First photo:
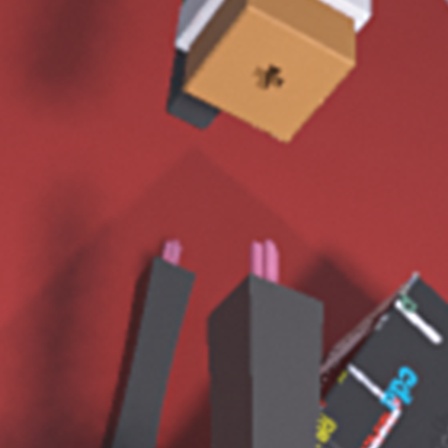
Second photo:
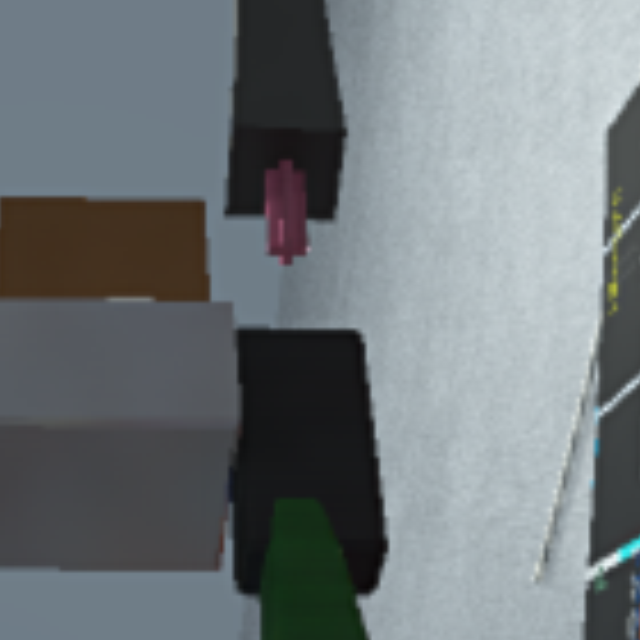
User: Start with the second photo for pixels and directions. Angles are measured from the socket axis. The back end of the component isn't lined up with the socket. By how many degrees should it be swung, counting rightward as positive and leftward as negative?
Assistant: -2.8°
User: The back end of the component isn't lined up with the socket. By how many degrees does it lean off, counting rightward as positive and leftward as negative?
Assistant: +2.8°
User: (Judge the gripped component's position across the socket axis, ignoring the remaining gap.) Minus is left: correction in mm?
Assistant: -16.3 mm
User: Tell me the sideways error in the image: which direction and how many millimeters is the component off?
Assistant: Right, 16.3 mm
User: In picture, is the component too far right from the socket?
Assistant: Yes
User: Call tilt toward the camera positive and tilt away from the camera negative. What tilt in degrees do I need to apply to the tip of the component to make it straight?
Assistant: -5.5°
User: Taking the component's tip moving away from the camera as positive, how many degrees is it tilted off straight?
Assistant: -5.5°
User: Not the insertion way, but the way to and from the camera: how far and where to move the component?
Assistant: 12.5 mm closer to the camera
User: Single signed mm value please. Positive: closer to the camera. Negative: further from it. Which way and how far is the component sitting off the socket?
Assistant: -12.5
